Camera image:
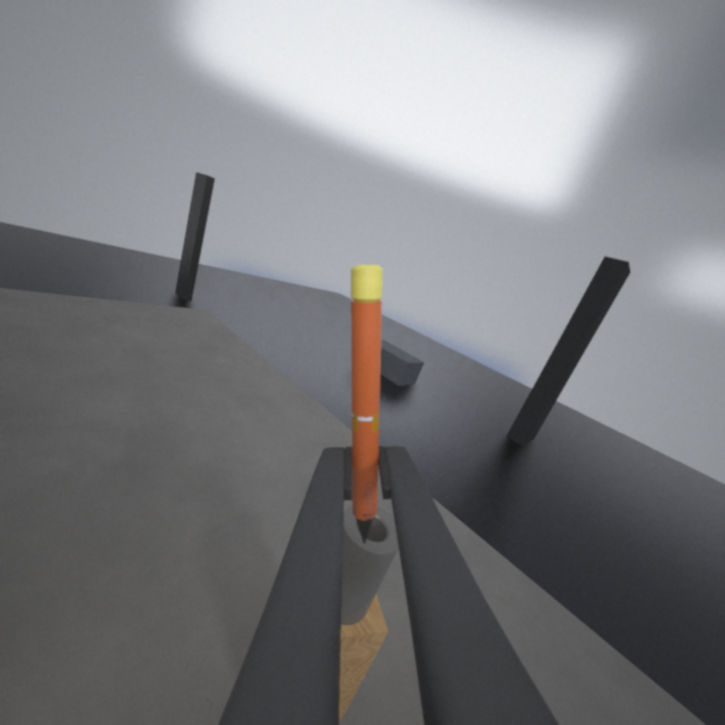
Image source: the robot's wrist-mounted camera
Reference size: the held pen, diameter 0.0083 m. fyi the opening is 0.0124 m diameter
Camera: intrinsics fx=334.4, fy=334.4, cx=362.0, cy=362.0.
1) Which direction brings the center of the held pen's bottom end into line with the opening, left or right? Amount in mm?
0.3 mm right
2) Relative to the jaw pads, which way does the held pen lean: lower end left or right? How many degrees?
0.0°
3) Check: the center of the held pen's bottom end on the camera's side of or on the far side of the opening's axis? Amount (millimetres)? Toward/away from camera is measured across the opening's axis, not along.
11.7 mm to the camera's side
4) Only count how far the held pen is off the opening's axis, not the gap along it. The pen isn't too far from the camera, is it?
No, it isn't.
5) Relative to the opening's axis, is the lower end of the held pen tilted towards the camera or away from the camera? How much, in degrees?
6.7° away
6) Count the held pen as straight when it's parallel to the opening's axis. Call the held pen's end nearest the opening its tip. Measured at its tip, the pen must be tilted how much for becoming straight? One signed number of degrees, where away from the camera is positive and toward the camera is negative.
-6.7°
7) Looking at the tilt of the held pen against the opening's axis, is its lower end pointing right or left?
right
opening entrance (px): x=372, y=526
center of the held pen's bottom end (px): x=364, y=542
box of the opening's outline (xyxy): [357, 513, 388, 540]
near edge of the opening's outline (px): x=367, y=537
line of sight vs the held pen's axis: 43.5°
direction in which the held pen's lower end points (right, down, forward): [-0.01, 0.95, 0.31]
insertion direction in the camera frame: [-0.33, 0.90, 0.29]
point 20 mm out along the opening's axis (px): x=391, y=484
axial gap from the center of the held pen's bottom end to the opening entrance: 2.3 mm
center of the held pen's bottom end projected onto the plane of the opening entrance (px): x=362, y=547
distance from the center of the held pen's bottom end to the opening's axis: 11.7 mm
